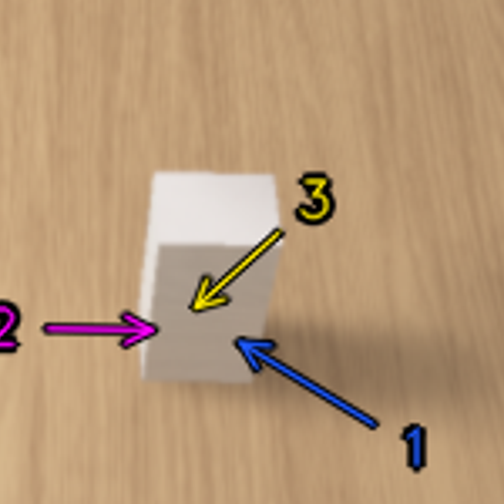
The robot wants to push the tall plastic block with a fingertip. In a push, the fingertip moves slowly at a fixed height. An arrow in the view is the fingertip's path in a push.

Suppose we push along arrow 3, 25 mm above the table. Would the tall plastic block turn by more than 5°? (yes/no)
yes
